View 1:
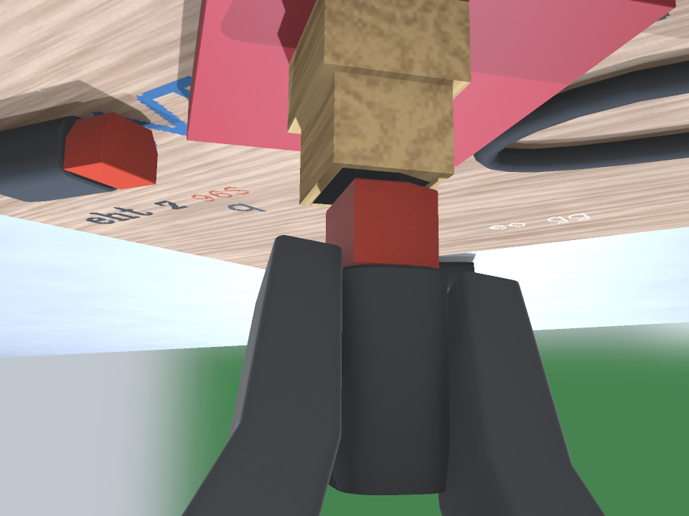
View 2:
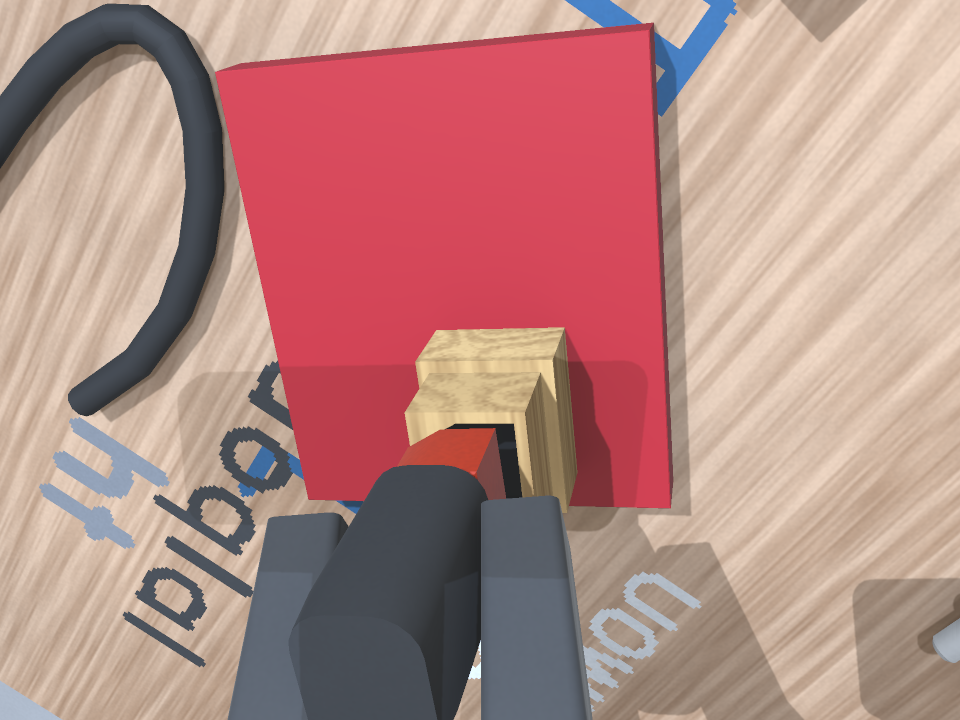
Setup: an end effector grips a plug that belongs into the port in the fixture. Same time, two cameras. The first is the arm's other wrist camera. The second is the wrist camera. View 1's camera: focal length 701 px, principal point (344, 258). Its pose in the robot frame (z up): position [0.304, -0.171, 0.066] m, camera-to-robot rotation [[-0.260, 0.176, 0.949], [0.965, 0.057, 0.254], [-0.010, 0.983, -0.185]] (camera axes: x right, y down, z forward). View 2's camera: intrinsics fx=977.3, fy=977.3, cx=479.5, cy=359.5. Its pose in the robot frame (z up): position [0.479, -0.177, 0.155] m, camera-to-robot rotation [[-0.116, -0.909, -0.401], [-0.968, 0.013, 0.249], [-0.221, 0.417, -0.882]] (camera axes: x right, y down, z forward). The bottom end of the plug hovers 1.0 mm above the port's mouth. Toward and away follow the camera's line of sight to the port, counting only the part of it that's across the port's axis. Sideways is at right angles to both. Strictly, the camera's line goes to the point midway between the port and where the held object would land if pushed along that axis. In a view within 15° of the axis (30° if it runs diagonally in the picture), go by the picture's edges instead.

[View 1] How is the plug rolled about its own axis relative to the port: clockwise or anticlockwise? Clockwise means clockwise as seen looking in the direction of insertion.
Anticlockwise
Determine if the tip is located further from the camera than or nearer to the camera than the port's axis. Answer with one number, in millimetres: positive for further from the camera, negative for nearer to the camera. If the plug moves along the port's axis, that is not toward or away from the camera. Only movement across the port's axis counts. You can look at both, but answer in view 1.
+0.7
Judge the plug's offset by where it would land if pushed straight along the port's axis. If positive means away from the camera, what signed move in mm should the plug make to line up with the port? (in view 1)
-0.7 mm
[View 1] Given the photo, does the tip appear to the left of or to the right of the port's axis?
Right
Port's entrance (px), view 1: (370, 190)
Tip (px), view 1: (381, 198)
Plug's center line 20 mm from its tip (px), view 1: (381, 326)
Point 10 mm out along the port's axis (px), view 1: (370, 253)
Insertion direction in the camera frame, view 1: [0.01, -0.98, 0.19]
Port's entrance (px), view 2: (473, 482)
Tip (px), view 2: (459, 485)
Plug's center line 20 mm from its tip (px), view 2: (422, 567)
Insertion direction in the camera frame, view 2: [0.22, -0.42, 0.88]
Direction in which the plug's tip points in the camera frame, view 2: [0.22, -0.42, 0.88]
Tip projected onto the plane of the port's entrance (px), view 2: (461, 481)
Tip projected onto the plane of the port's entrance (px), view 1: (381, 191)
